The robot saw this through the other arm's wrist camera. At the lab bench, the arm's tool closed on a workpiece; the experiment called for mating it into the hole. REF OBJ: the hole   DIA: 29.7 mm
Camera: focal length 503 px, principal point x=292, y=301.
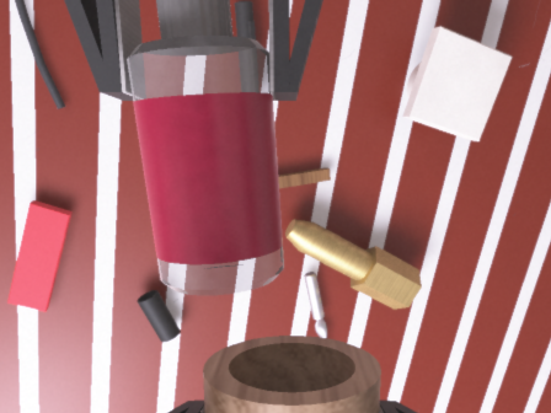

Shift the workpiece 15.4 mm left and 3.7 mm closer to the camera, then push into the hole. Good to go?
No. That move goes the wrong way. Swing the workpiece's rear end 4° right and 3° farther from the camera, pivoting on its leading end. Shift the workpiece 15.4 mm right and 3.7 mm closer to the camera. Then push it straight in.
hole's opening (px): x=292, y=364
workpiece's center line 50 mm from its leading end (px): x=197, y=35
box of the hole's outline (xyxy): [228, 343, 355, 392]
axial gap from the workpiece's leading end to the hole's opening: 20.0 mm
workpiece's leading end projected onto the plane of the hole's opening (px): x=226, y=360
